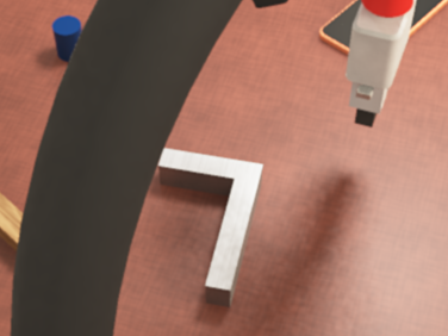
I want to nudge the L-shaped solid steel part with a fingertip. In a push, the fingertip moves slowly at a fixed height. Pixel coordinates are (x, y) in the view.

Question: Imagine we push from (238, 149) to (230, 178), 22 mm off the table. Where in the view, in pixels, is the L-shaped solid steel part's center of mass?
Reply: (222, 211)

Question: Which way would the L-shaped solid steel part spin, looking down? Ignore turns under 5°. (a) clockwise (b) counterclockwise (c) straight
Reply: c
